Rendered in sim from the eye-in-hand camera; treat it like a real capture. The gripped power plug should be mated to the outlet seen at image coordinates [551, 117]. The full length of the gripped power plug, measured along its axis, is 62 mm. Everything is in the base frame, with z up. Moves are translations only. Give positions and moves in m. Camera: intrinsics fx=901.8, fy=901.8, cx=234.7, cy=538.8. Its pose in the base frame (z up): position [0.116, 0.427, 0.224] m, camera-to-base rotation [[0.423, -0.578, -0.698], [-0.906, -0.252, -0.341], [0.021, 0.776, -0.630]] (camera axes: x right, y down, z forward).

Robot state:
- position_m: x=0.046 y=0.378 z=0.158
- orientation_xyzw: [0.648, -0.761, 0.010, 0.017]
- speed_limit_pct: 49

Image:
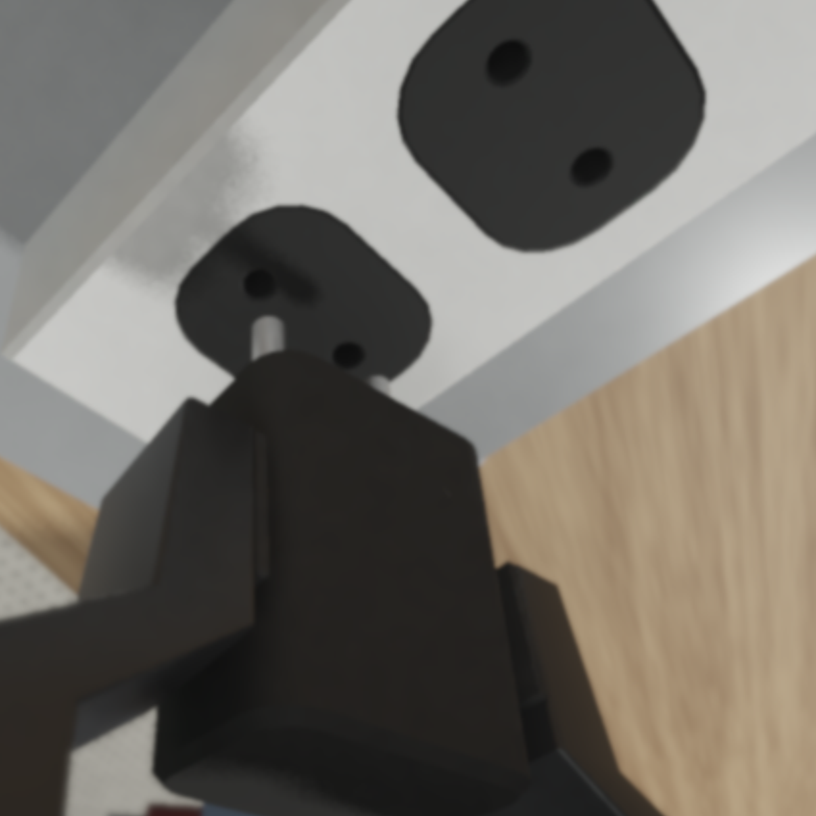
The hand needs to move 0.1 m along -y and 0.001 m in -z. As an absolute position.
x=0.046 y=0.278 z=0.157
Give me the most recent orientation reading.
[0.648, -0.761, 0.010, 0.017]
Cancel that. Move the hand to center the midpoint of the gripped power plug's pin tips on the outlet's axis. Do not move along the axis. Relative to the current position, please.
x=0.037 y=-0.012 z=0.000
